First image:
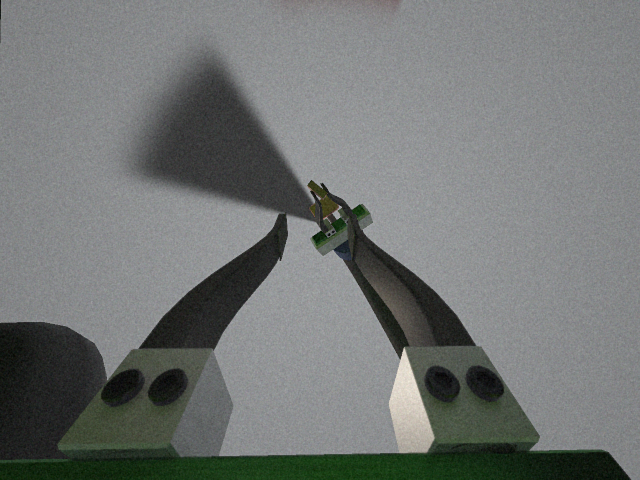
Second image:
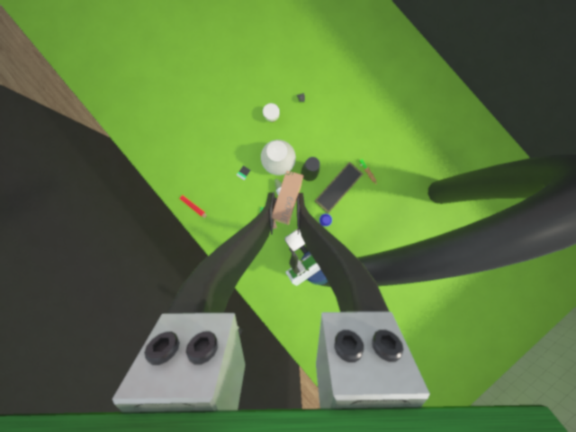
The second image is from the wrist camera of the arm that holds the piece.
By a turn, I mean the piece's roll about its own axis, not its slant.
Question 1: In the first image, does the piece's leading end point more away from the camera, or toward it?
Toward
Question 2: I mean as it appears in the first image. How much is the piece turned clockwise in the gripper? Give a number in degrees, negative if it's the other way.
-17
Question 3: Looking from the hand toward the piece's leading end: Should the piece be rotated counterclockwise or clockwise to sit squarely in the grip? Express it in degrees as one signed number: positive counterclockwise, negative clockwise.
17
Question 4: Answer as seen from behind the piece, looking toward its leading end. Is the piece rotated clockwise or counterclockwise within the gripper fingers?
Clockwise
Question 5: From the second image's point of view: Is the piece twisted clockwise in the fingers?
Yes
